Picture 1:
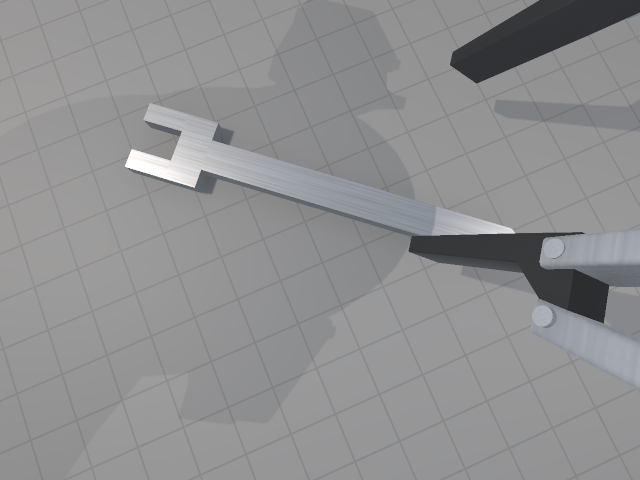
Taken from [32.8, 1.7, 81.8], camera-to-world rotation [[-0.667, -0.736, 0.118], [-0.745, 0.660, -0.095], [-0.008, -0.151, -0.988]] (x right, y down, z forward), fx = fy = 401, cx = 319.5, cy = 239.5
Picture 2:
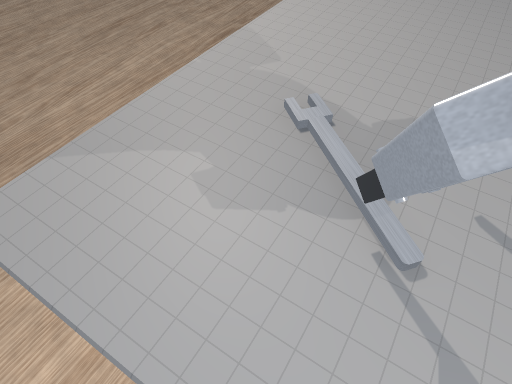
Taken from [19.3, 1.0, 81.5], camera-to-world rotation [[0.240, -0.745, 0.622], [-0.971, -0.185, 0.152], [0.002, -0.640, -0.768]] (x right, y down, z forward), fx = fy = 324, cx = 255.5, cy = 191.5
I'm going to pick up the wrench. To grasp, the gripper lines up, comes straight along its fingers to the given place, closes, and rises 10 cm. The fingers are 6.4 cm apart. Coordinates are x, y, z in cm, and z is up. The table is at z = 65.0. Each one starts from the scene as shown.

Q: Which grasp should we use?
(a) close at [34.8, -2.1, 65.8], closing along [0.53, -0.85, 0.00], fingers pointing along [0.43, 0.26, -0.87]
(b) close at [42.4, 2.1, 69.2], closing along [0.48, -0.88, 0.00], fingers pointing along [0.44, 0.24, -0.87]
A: (a)
